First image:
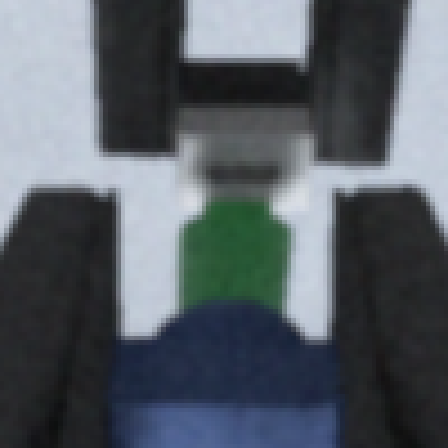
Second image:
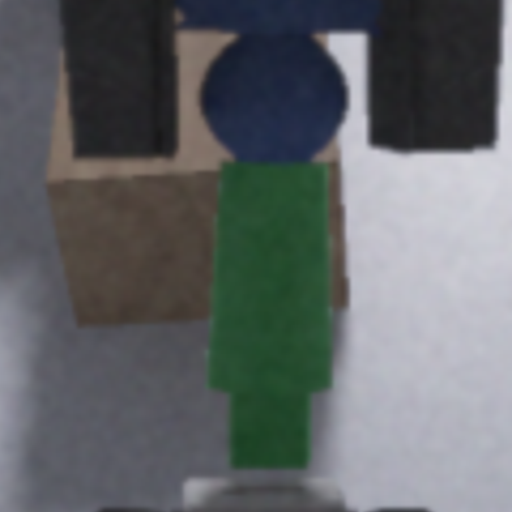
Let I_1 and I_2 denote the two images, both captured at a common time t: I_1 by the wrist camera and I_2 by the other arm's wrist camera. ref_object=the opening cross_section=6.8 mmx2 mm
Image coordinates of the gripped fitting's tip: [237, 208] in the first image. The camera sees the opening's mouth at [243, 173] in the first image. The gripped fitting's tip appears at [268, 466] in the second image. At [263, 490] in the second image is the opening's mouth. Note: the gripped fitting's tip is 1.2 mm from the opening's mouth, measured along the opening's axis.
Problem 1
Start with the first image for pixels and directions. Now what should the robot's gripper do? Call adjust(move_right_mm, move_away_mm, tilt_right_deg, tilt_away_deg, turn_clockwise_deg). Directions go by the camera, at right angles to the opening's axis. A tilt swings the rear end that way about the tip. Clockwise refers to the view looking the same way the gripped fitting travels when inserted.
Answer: adjust(0.6, -3.0, 1, 2, 0)
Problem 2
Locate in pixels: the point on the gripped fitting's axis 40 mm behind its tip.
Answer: [224, 413]
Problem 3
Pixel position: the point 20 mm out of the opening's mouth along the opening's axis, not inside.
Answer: [244, 266]
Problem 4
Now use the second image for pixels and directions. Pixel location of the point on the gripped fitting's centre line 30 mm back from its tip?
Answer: [274, 97]
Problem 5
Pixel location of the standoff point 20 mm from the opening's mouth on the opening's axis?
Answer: [261, 241]
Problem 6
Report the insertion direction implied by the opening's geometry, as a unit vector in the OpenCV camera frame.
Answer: [0.01, 0.99, -0.14]
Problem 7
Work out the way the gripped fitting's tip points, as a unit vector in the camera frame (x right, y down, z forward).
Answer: [-0.02, 0.99, -0.10]
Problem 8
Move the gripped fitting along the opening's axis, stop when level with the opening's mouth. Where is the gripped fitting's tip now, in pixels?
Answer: [268, 480]
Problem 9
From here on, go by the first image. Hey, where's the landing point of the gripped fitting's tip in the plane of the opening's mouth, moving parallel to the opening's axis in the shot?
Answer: [237, 202]
